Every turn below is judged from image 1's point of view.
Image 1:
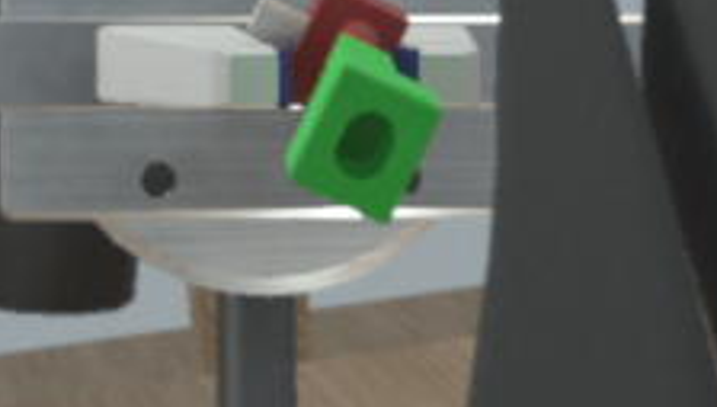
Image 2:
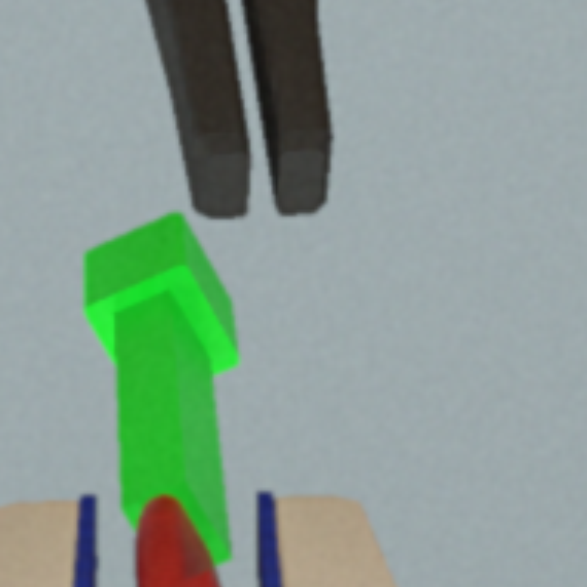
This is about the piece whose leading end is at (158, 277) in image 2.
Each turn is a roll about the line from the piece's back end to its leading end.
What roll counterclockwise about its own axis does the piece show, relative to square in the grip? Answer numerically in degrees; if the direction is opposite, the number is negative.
-25
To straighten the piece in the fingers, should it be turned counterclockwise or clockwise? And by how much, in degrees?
Counterclockwise, 25 degrees
